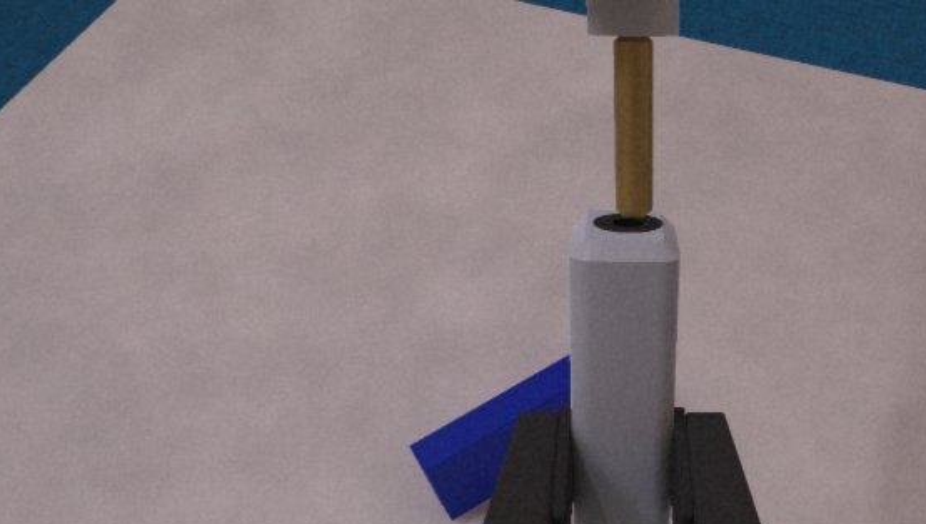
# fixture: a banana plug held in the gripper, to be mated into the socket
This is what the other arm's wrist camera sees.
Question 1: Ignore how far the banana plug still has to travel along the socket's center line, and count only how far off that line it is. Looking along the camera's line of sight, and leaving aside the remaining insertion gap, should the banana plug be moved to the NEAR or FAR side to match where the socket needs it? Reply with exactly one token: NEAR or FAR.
FAR
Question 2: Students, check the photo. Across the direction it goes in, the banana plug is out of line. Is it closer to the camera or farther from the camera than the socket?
Closer
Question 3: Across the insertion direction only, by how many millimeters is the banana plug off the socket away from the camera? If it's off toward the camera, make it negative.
-36.7 mm
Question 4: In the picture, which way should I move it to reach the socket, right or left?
left
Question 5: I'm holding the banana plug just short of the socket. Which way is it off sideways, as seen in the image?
Right.
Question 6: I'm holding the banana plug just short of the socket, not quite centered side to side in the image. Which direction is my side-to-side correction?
Leftward.
